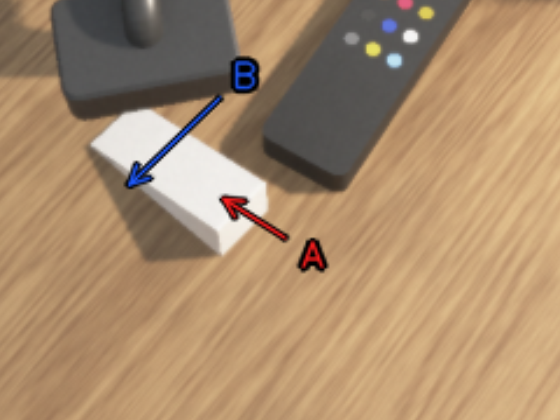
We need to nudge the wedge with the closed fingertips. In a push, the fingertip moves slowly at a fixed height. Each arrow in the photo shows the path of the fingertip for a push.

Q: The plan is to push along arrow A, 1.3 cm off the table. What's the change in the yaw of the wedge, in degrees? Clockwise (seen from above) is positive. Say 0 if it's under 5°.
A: 0

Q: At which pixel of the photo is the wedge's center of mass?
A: (194, 183)

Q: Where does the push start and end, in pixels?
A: From (285, 237) to (223, 199)
